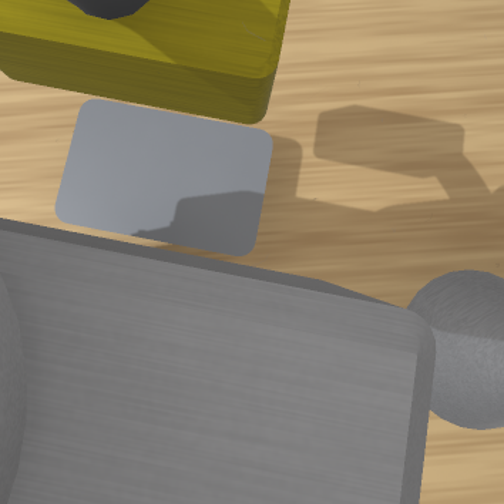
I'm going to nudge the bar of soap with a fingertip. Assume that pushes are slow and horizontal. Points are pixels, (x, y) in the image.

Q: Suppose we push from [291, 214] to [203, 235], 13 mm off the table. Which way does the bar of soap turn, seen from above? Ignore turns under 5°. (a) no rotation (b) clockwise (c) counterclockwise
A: b
